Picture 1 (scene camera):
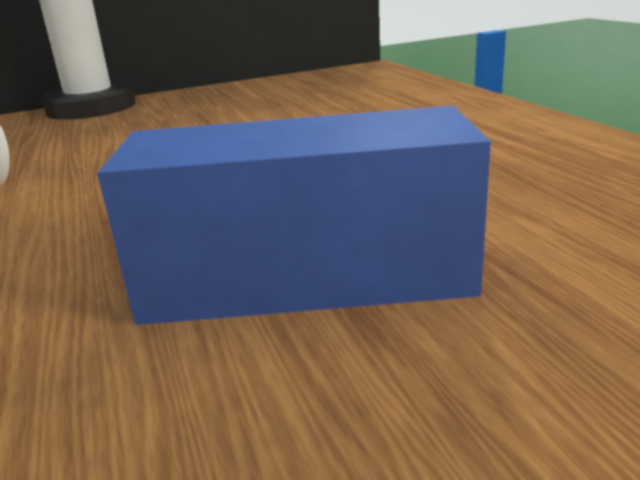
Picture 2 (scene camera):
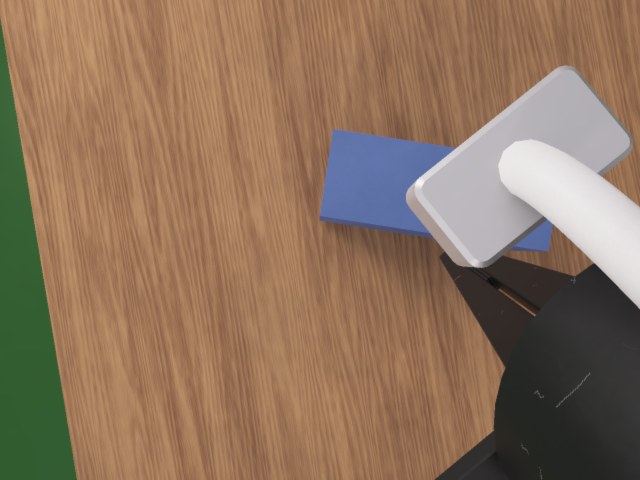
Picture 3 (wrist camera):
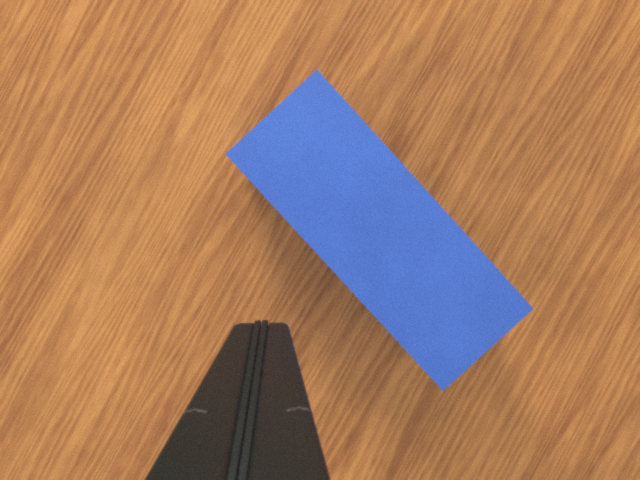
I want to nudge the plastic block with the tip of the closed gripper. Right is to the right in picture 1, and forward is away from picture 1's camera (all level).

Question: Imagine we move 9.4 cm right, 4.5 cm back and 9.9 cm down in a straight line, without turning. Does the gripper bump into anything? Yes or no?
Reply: No
